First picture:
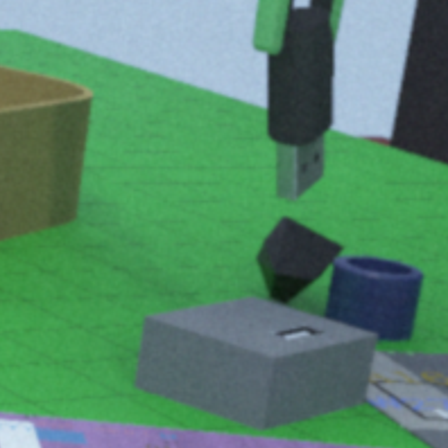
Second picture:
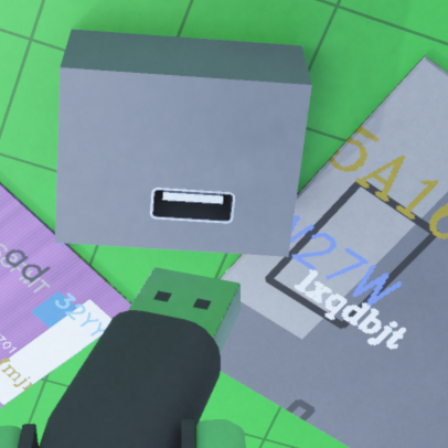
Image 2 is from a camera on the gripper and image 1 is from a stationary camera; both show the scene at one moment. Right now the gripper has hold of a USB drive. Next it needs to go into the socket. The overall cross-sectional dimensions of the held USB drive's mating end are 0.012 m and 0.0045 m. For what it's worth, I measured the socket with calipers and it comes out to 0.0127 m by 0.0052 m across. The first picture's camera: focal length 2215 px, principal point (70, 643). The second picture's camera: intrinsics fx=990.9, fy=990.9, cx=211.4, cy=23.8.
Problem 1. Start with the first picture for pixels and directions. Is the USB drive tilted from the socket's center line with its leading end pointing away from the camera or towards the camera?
away

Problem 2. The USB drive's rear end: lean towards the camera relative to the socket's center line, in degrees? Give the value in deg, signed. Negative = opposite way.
17.3

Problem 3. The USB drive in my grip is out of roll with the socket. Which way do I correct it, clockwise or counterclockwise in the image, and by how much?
Clockwise, by 6.1°.

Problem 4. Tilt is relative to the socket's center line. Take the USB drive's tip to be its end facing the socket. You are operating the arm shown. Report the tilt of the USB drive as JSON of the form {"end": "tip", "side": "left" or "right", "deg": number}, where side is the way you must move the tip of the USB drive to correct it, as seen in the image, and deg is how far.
{"end": "tip", "side": "left", "deg": 8.5}

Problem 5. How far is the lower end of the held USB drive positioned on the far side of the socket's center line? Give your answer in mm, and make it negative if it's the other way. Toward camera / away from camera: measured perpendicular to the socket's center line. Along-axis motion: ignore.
3

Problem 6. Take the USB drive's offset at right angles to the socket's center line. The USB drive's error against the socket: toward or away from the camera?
Away
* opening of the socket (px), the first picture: (298, 333)
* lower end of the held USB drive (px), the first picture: (300, 186)
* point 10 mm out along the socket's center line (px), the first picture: (307, 284)
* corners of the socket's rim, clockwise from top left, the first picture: (270, 333), (305, 326), (326, 332), (292, 340)
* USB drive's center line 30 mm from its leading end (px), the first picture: (300, 42)
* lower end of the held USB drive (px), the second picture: (197, 287)
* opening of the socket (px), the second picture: (192, 205)
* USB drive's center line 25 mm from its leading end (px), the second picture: (123, 424)
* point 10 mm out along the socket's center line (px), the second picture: (192, 242)
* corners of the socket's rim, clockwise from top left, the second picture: (154, 189), (233, 194), (230, 221), (152, 216)
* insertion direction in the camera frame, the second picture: [-0.02, -0.38, 0.92]
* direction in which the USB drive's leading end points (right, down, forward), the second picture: [0.31, -0.36, 0.88]
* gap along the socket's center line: 28 mm
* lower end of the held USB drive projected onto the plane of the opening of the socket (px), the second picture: (197, 174)
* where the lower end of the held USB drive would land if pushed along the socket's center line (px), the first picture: (276, 325)

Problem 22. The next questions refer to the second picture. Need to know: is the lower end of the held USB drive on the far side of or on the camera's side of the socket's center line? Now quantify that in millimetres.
camera's side, 6 mm

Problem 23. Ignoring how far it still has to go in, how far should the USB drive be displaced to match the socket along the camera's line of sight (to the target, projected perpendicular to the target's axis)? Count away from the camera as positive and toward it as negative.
+6 mm

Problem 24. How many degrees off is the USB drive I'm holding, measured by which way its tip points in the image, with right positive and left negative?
19.2°
